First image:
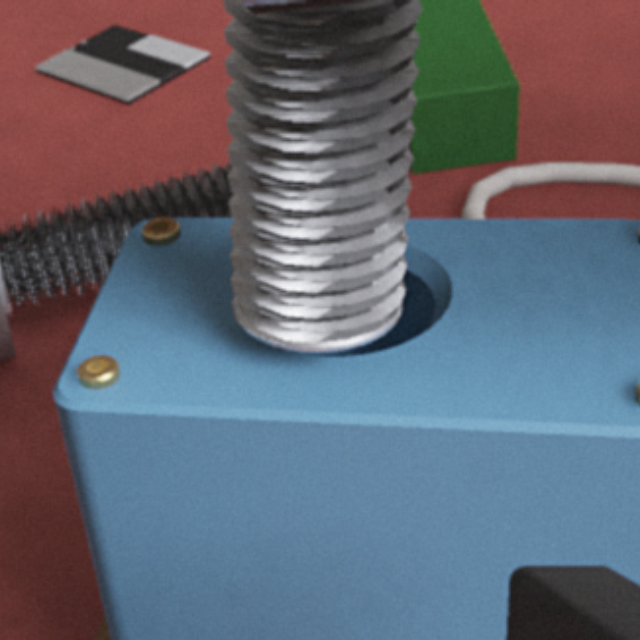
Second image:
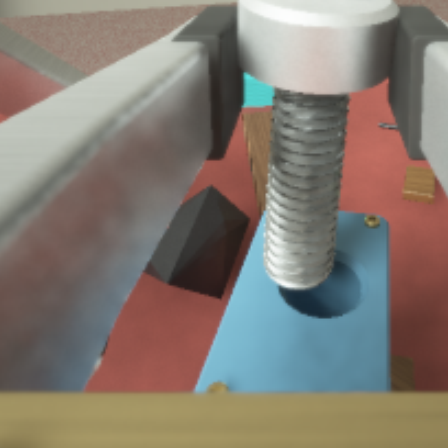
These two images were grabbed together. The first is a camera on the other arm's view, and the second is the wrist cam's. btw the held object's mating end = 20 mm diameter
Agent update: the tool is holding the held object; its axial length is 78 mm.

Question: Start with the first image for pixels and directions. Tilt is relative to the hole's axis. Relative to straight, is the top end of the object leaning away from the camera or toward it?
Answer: It leans 3 degrees away from the camera.

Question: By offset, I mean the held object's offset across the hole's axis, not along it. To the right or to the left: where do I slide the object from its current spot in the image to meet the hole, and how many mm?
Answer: To the right, 3 mm

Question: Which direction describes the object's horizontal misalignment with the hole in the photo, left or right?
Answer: Left

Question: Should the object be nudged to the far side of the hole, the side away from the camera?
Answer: Yes

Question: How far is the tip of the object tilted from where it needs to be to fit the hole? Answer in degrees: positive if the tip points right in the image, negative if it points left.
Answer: -4°
